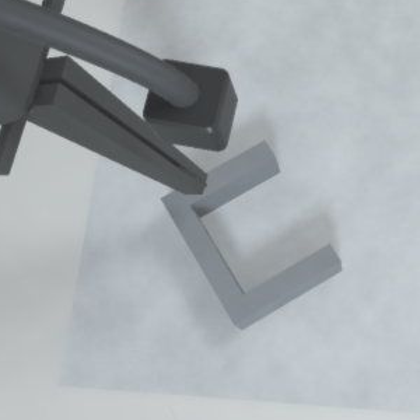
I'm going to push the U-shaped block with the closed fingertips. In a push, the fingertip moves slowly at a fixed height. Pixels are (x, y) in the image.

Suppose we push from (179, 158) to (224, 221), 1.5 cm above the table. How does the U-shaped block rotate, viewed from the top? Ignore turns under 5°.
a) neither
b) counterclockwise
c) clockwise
a
